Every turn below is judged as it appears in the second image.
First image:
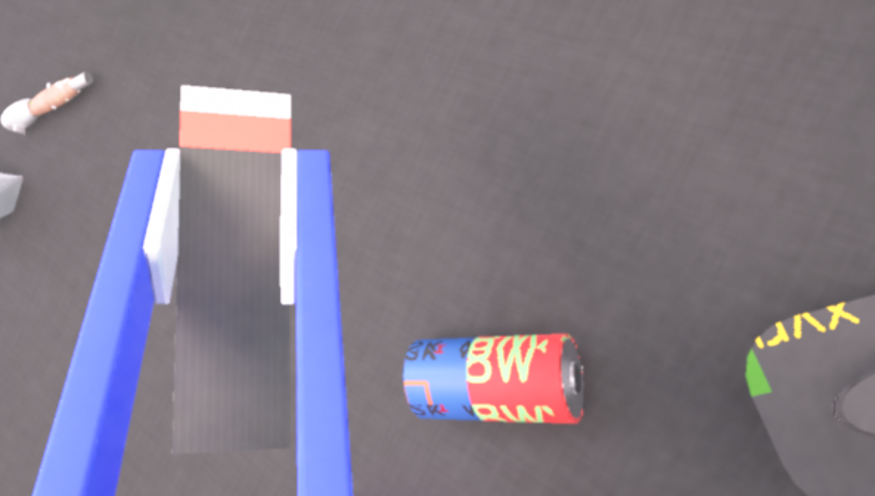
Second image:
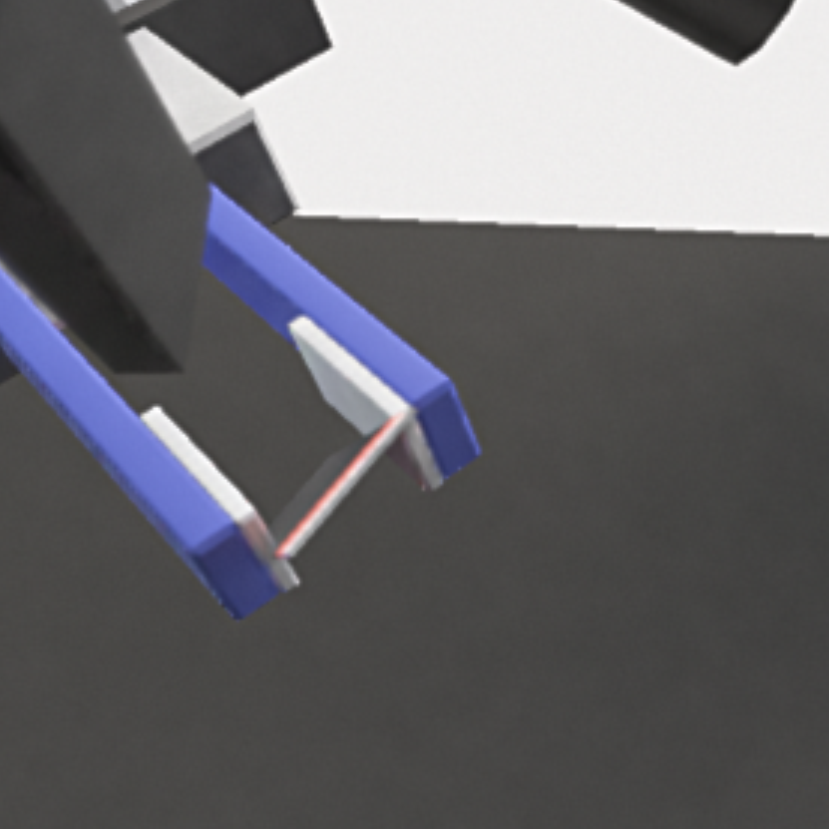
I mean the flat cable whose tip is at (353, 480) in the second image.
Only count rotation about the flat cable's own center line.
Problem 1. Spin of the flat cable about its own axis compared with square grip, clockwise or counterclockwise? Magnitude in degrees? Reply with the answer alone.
counterclockwise, 15 degrees
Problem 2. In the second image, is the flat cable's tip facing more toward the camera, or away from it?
toward
